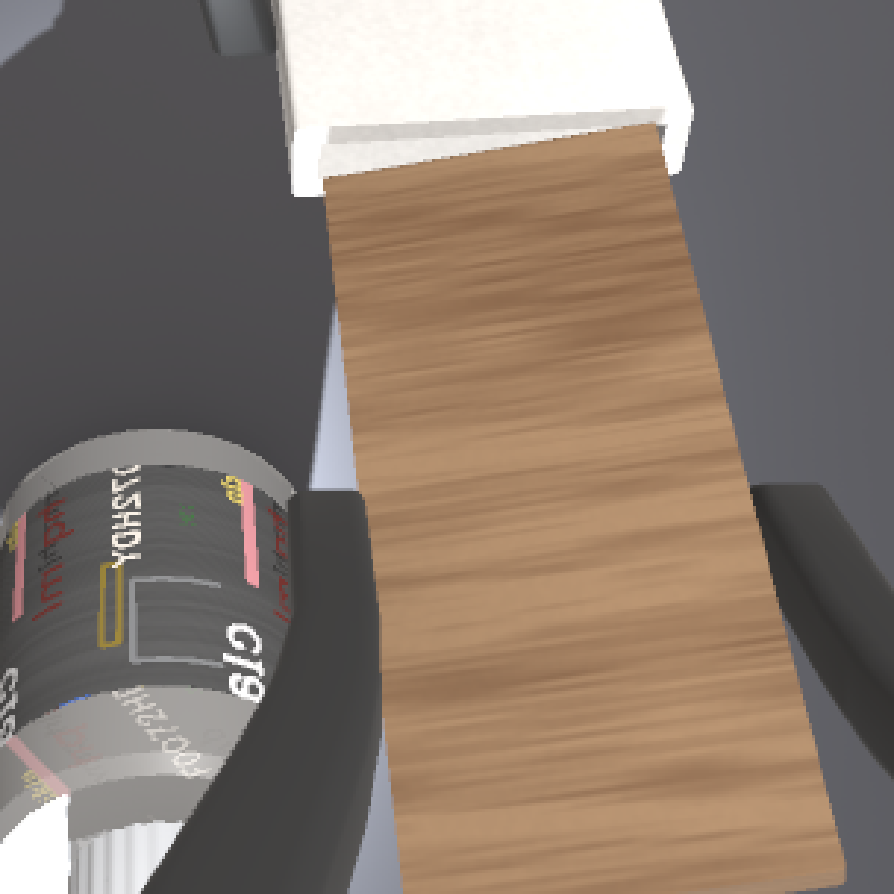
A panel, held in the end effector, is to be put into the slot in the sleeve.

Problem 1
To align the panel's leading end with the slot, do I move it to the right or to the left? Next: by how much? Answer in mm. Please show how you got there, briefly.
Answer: Tip at (489, 160), slot at (491, 152)
Gap along the axis ≈ 0.4 mm
Pushed straight in, it lands at (488, 155)
Its miss has a component of 3.6 px to the left
Scale that way ≈ 12.75 px/mm
Offset = 3.6 / 12.75 = 0.3 mm
Answer: Right, 0.3 mm

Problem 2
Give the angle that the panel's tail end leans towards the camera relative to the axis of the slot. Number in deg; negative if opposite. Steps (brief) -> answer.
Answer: If it were straight, the panel would be seen about 50° from end-on
It's seen about 52° from end-on
Its tail end leans 52 - 50 = 2° further from the camera, so its tip points nearer to the camera
Answer: -2

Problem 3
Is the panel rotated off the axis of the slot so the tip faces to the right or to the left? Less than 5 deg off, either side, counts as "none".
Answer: none

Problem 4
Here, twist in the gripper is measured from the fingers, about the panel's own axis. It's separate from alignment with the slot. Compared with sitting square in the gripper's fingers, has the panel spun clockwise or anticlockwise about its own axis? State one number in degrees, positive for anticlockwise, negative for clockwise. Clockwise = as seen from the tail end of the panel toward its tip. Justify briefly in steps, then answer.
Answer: Across its tip, its midline runs from (325, 187) to (655, 131)
Square in the fingers, that would run from (323, 169) to (654, 150)
So it's rolled about 11° anticlockwise
Answer: 11

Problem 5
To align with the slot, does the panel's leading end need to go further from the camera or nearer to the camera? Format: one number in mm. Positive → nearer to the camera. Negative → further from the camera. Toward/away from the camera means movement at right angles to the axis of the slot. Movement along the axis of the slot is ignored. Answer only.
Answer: 0.4

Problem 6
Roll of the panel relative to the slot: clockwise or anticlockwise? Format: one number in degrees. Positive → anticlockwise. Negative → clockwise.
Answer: 11

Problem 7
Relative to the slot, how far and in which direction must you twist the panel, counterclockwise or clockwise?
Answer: Twist it 11° clockwise.

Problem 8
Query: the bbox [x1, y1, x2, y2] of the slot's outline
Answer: [317, 124, 666, 179]

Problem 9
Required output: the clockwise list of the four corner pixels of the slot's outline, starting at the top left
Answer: (318, 145), (666, 124), (659, 159), (317, 179)

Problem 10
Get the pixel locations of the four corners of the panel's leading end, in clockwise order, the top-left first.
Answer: (322, 176), (654, 120), (656, 143), (328, 198)

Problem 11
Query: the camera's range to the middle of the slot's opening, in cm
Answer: 16.3 cm

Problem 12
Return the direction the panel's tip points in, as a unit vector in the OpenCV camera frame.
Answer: [-0.07, -0.73, 0.68]

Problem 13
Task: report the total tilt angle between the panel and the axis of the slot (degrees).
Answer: 3 deg
